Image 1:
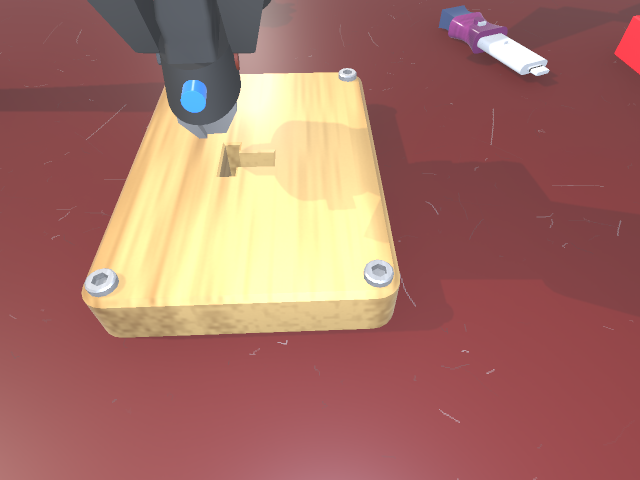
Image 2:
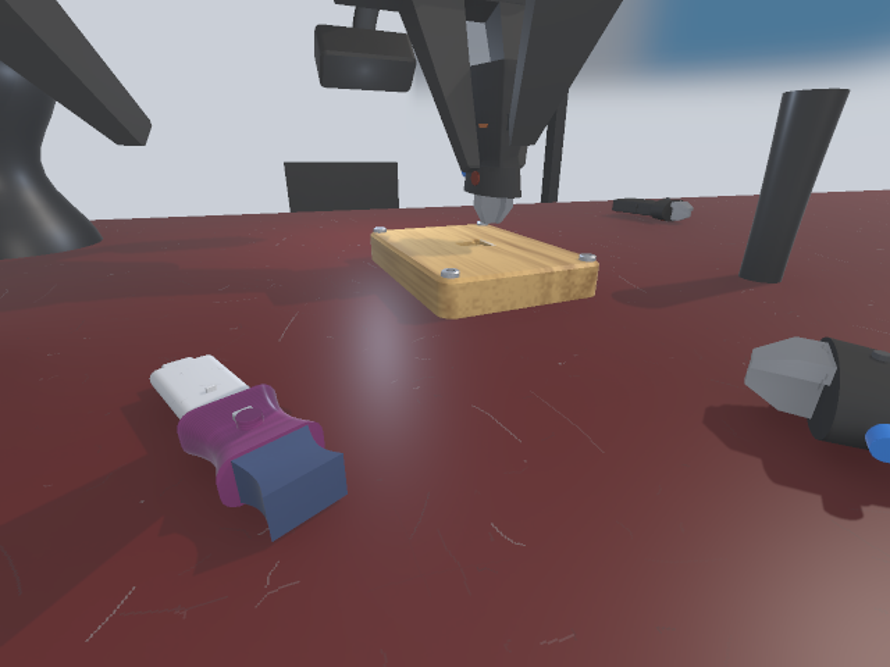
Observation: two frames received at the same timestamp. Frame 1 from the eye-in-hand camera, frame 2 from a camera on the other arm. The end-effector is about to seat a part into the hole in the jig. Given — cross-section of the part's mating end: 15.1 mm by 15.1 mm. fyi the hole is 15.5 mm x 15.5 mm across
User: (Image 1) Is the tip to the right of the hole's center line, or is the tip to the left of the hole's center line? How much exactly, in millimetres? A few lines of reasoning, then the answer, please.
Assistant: Tip at (213, 130), hole at (247, 158)
Gap along the axis ≈ 9.6 mm
Pushed straight in, it lands at (219, 157)
Its miss has a component of 27.3 px left
Scale that way ≈ 3.34 px/mm
Offset = 27.3 / 3.34 = 8.2 mm
Final answer: 8.2 mm left
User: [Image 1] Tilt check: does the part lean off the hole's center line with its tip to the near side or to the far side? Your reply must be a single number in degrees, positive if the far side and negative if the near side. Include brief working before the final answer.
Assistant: Tip at (213, 130)
30 mm back along its center line: (192, 20)
If it were straight, that would be at (189, 22)
The difference has a component of 1.1 px to the far side
At about 1.7 px/mm, that's 1.1 / 1.7 = 0.6 mm
Its upper end leans asin(0.6 / 30) = 1° that way, so its tip points to the near side
Final answer: -1
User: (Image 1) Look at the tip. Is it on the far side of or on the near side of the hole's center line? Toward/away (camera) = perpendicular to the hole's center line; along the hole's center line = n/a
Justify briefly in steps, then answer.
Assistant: Image 1: tip at (213, 130), hole at (247, 158)
Image 2: tip at (489, 222), hole at (473, 243)
Let g be the gap along the axis, d the offset away from image 1's camera, and s the offset to the right in image 1
s ≈ -8.2 mm
In image 1 it looks 9.0 mm out along the axis: 0.8 g + 0.6 d + 0.02 s = 9.0
In image 2 it looks 10.1 mm out along the axis: 0.98 g - 0.16 d - 0.13 s = 10.1
Solving: g = 9.6 mm, d = 2.4 mm
Final answer: far side
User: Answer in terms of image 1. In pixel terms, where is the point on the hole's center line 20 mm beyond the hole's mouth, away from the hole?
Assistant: (237, 98)
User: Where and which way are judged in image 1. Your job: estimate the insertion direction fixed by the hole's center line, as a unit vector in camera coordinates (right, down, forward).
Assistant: [0.00, 0.67, 0.74]
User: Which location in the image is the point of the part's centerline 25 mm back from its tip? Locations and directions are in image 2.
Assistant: (492, 168)
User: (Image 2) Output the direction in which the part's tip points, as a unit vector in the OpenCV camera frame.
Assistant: [0.00, 0.91, 0.42]
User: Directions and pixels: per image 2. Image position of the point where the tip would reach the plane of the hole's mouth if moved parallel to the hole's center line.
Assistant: (489, 242)
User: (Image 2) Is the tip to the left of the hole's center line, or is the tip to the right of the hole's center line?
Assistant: right
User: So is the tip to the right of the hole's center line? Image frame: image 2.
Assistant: yes
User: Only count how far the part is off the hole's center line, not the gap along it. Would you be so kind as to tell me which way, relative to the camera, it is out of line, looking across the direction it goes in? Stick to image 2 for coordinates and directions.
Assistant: Away from the camera
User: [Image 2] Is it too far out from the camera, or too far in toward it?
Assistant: Too far out from the camera, 3.5 mm.
